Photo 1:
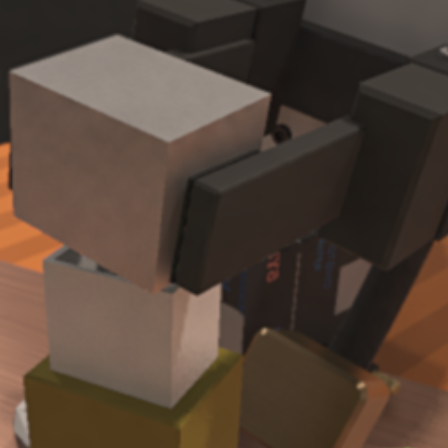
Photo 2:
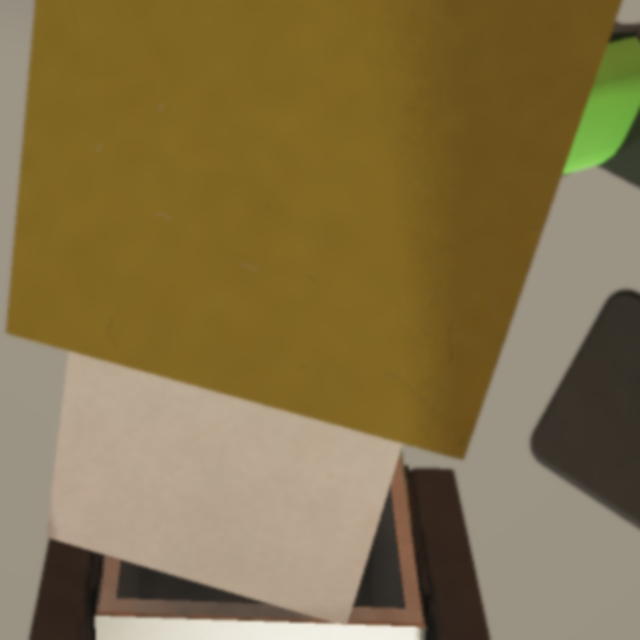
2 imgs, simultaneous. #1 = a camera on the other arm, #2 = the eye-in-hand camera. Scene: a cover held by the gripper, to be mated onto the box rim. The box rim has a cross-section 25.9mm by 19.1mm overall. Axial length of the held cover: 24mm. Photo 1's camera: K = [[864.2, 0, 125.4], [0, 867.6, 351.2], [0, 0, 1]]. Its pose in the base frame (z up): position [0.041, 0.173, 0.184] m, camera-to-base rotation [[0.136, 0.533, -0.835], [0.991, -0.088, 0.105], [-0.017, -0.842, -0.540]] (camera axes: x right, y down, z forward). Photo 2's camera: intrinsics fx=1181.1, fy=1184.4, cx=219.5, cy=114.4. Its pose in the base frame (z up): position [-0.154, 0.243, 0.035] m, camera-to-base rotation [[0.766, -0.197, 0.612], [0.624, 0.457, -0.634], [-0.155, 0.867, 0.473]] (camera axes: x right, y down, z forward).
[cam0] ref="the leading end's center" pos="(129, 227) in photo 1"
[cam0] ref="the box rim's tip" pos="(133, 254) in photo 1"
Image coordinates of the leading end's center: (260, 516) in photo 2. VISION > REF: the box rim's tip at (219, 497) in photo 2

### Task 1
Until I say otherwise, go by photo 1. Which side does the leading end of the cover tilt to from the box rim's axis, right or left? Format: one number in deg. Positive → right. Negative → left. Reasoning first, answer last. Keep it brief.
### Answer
Leading end at (129, 227)
20 mm back along its center line: (137, 111)
If it were straight, that would be at (126, 105)
The difference has a component of 10.8 px right
At about 6.7 px/mm, that's 10.8 / 6.7 = 1.6 mm
Its tail end leans asin(1.6 / 20) = 5° that way, so its leading end points left
So: -5
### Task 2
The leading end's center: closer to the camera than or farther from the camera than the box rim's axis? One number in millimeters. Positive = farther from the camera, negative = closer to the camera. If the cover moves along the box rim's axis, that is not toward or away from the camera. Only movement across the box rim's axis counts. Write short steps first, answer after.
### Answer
Photo 1: leading end at (129, 227), box rim at (133, 254)
Photo 2: leading end at (260, 516), box rim at (219, 497)
Let g be the gap along the axis, d the offset away from photo 1's camera, and s the offset to the right in photo 1
s ≈ -0.6 mm
In photo 1 it looks 4.3 mm out along the axis: 0.9 g + 0.44 d = 4.3
In photo 2 it looks 4.4 mm across the axis (right is positive): -0.56 d + 0.83 s = 4.4
Solving: g = 9.1 mm, d = -8.7 mm
So: -8.7
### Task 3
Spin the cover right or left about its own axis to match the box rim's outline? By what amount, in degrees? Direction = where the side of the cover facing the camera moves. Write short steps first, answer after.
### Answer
Across its leading end, its midline runs from (63, 193) to (201, 265)
Matched to the box rim, that would run from (52, 199) to (211, 258)
So it's rolled about 11° left
So: Right, 11°
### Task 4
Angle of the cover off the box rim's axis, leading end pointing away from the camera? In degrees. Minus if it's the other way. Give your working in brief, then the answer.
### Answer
Leading end at (129, 227)
20 mm back along its center line: (137, 111)
If it were straight, that would be at (126, 105)
The difference has a component of 4.9 px closer to the camera
At about 2.04 px/mm, that's 4.9 / 2.04 = 2.4 mm
Its tail end leans asin(2.4 / 20) = 7° that way, so its leading end points farther from the camera
So: 7
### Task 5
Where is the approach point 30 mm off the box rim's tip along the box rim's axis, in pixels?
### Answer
(130, 82)
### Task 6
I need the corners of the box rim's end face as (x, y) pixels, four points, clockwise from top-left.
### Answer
(42, 260), (99, 220), (222, 248), (172, 294)
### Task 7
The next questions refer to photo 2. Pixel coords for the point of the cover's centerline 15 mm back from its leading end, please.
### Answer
(255, 615)
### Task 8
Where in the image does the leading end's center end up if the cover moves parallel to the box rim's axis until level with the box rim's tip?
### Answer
(276, 449)
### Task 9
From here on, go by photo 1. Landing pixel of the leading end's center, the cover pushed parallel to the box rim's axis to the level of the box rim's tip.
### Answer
(129, 277)
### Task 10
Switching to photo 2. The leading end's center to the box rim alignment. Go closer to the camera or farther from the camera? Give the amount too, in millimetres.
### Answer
Closer, 7.8 mm
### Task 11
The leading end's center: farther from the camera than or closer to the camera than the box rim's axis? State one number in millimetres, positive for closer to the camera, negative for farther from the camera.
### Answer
-7.8
